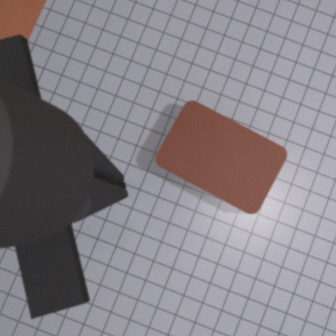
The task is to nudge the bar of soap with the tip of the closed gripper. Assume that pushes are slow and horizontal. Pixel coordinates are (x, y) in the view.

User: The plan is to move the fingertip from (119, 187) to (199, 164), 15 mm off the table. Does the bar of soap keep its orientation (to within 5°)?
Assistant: No
